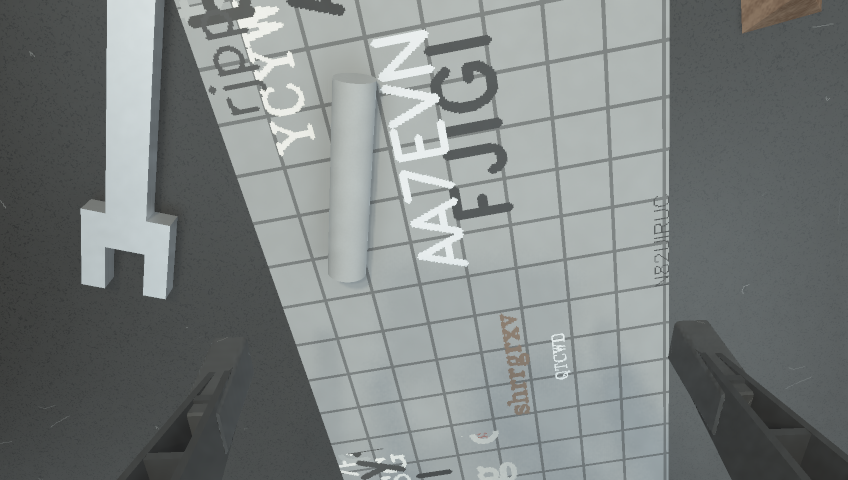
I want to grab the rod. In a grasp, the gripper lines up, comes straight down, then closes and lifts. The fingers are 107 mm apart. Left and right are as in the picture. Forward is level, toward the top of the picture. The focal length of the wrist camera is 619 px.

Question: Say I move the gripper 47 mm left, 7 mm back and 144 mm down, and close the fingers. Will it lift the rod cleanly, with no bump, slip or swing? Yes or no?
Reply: Yes

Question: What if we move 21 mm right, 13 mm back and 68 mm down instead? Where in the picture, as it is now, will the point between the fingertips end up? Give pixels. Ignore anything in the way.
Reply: (503, 259)

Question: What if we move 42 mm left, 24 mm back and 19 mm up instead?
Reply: (291, 477)

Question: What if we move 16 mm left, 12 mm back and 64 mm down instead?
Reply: (400, 263)

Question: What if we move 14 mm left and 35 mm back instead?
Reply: (407, 448)

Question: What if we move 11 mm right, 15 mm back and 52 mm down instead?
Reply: (480, 287)

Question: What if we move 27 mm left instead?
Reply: (354, 349)
